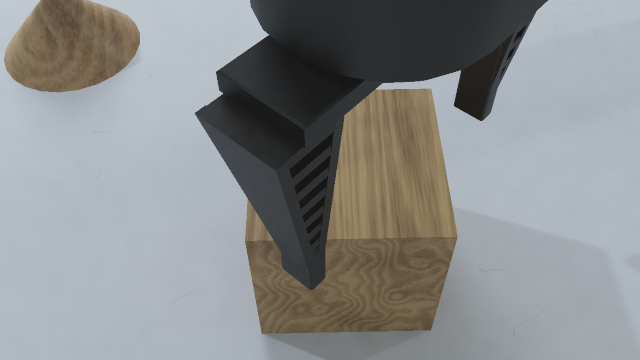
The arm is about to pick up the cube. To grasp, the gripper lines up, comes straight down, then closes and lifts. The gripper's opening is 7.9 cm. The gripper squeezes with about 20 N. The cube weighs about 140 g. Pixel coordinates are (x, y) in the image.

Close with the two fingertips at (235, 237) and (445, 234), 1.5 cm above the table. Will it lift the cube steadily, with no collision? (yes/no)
yes
